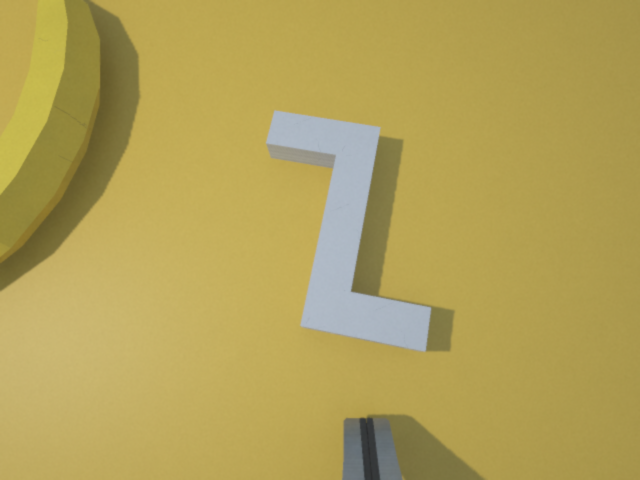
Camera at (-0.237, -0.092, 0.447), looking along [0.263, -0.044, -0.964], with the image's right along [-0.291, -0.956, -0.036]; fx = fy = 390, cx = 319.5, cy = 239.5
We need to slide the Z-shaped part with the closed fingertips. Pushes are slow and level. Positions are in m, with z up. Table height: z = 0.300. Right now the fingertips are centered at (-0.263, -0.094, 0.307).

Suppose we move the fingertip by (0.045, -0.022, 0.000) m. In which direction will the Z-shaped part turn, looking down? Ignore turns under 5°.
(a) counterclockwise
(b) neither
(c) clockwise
a

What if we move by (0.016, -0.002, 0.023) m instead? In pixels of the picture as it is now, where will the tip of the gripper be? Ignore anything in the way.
(360, 376)
